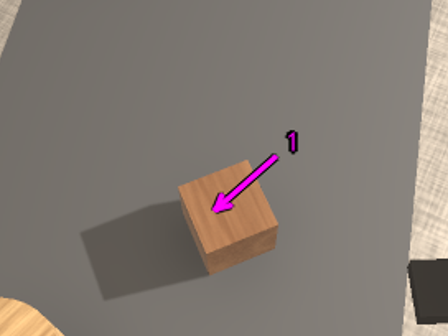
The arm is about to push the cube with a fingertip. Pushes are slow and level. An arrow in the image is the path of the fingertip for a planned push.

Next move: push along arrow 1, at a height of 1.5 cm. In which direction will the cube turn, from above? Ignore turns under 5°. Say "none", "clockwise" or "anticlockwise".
anticlockwise
